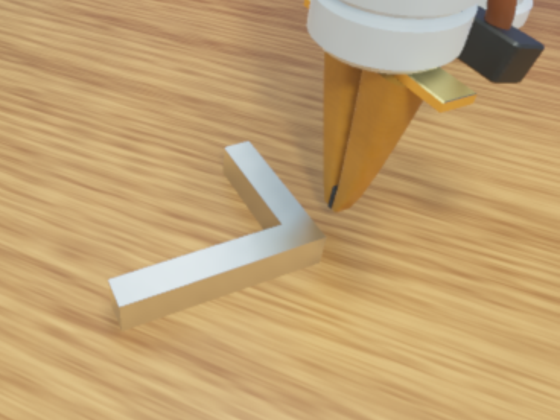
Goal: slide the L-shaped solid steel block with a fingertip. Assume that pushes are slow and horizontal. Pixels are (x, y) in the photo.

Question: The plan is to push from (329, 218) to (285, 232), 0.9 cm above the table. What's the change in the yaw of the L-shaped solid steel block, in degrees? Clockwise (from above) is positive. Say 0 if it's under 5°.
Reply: 0
